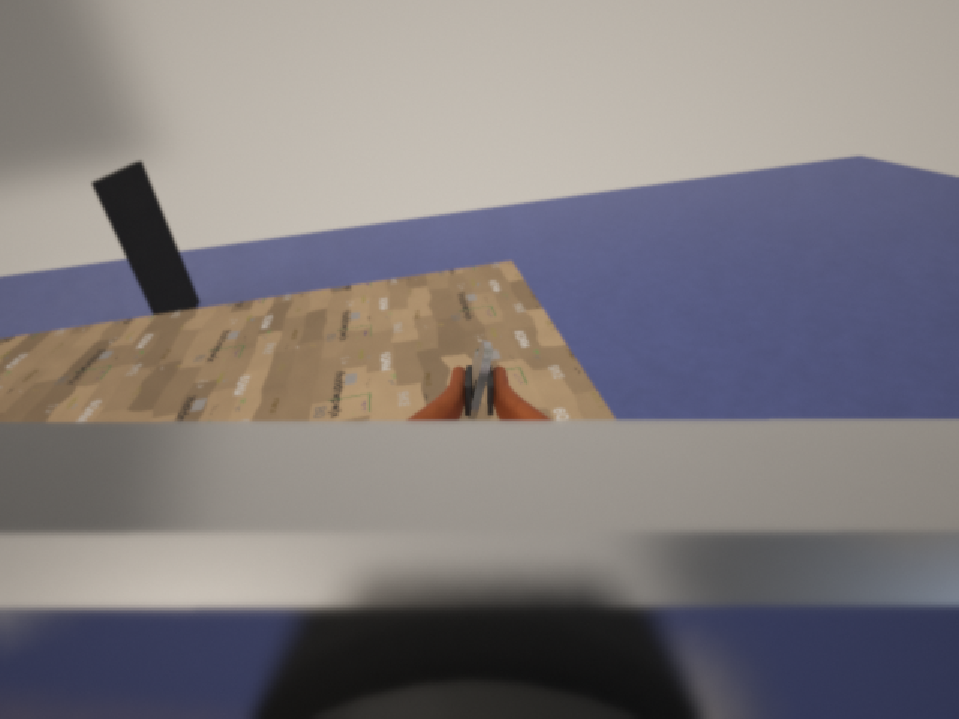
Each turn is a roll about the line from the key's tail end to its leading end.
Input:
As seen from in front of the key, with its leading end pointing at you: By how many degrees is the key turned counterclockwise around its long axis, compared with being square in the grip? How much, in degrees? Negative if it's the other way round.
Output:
+15

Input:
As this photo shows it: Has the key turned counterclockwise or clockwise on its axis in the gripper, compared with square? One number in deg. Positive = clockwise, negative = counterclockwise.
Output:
+15

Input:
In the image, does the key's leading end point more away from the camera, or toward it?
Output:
Away

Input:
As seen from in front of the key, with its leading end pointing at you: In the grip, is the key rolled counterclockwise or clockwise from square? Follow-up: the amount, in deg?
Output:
Counterclockwise, 15°

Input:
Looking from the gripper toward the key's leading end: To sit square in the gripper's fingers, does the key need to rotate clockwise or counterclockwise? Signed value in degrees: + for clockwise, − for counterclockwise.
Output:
-15
